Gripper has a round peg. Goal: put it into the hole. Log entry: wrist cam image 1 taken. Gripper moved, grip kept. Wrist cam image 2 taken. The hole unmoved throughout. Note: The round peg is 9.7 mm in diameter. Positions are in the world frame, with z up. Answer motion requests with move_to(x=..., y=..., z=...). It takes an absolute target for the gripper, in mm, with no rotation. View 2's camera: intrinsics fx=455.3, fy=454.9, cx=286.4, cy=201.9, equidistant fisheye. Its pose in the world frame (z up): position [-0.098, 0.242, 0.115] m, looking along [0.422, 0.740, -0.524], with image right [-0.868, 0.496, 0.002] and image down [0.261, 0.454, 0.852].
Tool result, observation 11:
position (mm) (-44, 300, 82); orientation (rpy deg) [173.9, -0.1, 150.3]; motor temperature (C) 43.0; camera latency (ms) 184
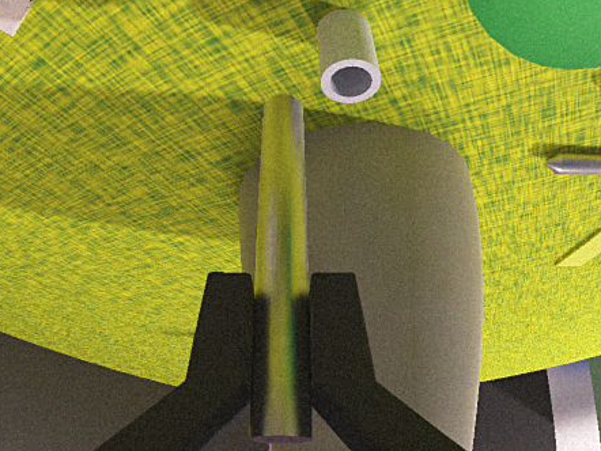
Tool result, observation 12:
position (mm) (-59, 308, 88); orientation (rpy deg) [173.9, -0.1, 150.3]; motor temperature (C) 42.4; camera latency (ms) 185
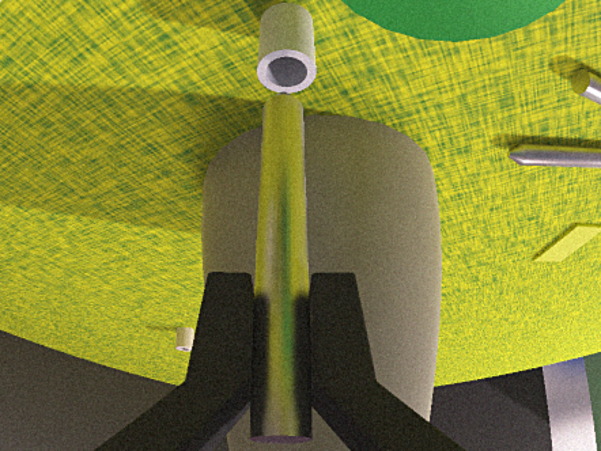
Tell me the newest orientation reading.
[173.9, -0.1, 150.3]
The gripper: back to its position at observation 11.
move_to(x=-44, y=300, z=82)
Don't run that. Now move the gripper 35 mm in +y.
move_to(x=-59, y=343, z=88)
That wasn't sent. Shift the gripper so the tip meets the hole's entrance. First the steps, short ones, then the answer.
Now at (-59, 308, 88)
Move by (0, 2, -10)
x: -59 + 0 = -59
y: 308 + 2 = 310
z: 88 - 10 = 78
Answer: move_to(x=-59, y=310, z=78)
